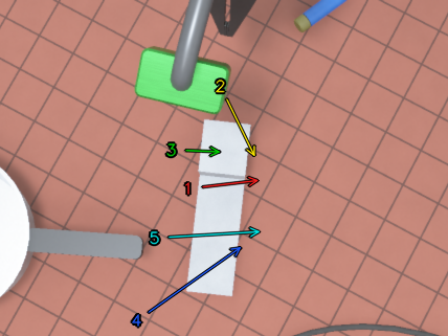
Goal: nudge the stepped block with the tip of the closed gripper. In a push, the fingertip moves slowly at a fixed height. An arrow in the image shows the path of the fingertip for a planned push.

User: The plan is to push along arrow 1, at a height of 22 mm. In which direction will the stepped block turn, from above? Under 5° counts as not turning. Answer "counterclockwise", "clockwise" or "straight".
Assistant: straight
